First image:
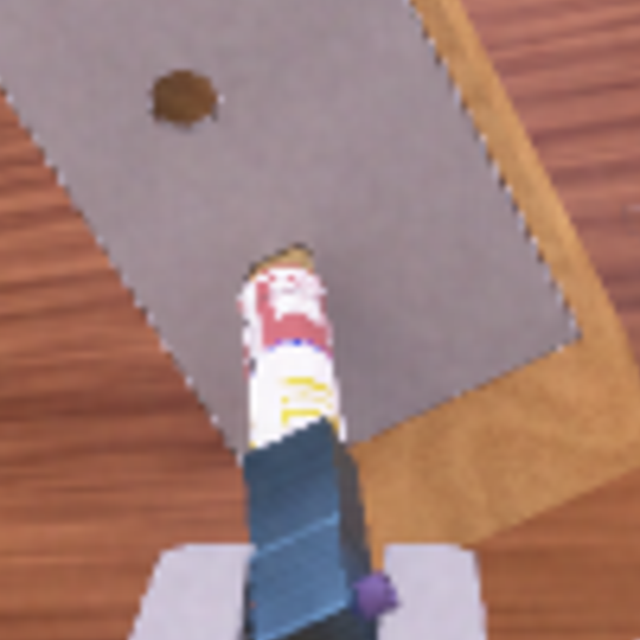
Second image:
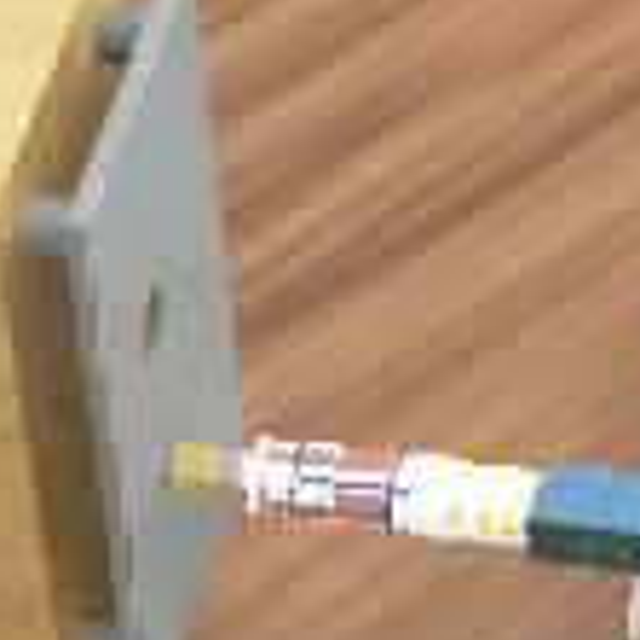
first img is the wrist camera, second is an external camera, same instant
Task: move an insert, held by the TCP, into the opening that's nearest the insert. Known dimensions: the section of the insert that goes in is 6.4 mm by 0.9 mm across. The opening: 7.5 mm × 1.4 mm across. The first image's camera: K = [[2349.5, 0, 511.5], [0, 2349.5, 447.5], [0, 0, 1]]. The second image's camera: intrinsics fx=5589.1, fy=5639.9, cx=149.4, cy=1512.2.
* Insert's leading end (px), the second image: [172, 462]
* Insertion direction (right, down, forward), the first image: [-0.13, -0.52, 0.85]
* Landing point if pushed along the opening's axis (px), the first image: [278, 260]
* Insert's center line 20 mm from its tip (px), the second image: [368, 488]
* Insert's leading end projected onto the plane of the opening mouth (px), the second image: [171, 462]
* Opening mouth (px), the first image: [277, 261]
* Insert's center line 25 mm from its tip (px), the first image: [292, 389]

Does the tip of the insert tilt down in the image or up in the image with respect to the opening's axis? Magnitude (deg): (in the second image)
0°
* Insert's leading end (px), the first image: [278, 261]
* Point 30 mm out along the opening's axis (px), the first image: [294, 417]
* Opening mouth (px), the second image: [170, 463]
